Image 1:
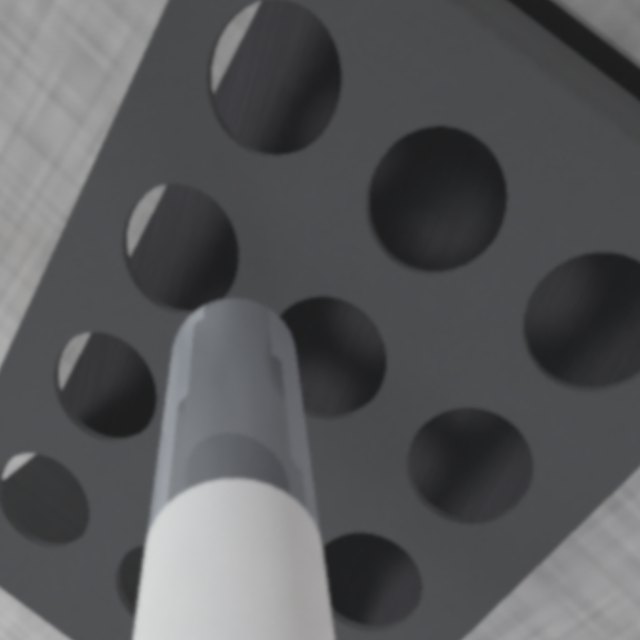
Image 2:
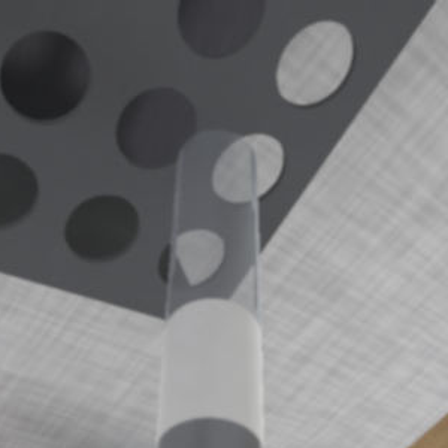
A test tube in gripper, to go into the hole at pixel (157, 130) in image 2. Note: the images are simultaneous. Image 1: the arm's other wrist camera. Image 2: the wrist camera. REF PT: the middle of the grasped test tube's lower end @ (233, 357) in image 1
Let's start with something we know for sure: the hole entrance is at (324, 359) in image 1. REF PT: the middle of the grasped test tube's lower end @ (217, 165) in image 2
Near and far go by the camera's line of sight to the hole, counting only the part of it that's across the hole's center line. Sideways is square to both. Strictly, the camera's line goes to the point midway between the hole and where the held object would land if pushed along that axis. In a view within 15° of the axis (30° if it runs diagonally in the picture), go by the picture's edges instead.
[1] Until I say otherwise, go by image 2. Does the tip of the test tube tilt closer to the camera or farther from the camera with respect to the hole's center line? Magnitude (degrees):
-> 10 degrees farther
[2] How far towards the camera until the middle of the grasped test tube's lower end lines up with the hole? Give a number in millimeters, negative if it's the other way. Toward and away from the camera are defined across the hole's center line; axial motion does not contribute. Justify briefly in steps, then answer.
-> Image 2: tip at (217, 165), hole at (157, 130)
Image 1: tip at (233, 357), hole at (324, 359)
Let g be the gap along the axis, d the offset away from image 2's camera, and s the offset to the right in image 2
s ≈ 8.0 mm
In image 2 it looks 12.7 mm out along the axis: 0.56 g + 0.83 d - 0.03 s = 12.7
In image 1 it looks 8.3 mm out along the axis: 0.4 g - 0.41 d + 0.82 s = 8.3
Solving: g = 12.0 mm, d = 7.5 mm
So: 7.5
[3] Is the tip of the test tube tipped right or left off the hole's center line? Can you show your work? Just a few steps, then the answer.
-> Tip at (217, 165)
50 mm back along its center line: (213, 311)
If it were straight, that would be at (299, 309)
The difference has a component of 75.7 px left
At about 5.24 px/mm, that's 75.7 / 5.24 = 14.4 mm
Its rear end leans asin(14.4 / 50) = 17° that way, so its tip points right
So: Right
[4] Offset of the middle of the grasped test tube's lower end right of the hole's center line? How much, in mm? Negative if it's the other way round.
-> 8.0
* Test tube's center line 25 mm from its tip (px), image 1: (233, 427)
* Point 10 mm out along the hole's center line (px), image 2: (169, 154)
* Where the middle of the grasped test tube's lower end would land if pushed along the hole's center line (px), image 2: (200, 136)
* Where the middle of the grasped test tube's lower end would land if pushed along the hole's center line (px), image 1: (259, 333)
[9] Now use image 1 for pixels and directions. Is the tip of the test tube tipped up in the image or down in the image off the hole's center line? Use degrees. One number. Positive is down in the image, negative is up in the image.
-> -1
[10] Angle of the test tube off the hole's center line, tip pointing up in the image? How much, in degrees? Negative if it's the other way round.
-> 1
